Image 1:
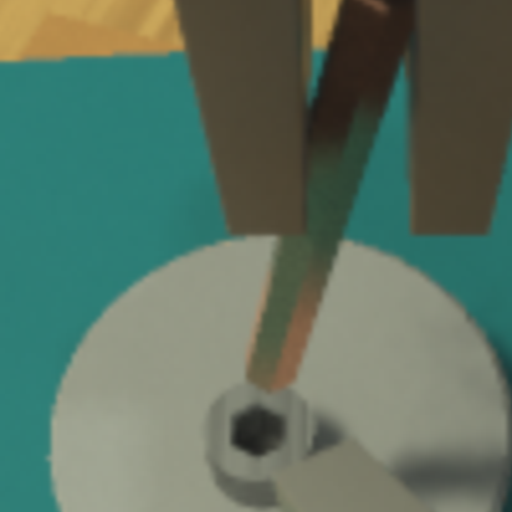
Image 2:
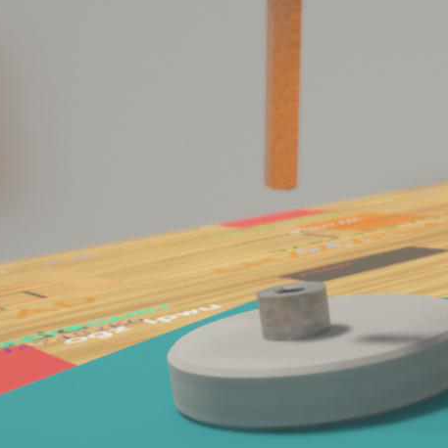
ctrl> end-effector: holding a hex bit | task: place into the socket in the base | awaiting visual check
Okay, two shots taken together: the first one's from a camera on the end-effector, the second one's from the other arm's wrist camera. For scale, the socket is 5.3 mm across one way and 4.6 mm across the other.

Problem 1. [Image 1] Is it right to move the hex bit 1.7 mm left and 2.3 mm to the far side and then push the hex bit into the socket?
Not yet. Tilt the hex bit's back end 10.8 degrees left, pivoting on its leading end. Then make that move, and guide it straight in.
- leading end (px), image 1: x=269, y=370
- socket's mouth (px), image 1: x=258, y=429
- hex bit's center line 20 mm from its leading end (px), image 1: x=306, y=245
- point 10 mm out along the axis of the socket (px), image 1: x=250, y=380
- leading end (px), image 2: x=280, y=187
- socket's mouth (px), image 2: x=291, y=289
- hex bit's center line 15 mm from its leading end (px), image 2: x=282, y=83
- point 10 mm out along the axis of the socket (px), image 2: x=282, y=224
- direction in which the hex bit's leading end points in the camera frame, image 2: [-0.06, 0.96, 0.27]
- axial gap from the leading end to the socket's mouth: 15.6 mm
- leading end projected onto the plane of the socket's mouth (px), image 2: x=294, y=292
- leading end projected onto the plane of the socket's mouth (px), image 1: x=279, y=448

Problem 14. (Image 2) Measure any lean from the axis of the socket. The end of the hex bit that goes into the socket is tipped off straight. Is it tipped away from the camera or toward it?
away

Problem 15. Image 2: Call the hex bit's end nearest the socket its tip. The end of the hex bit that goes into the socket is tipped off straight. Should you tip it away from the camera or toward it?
toward
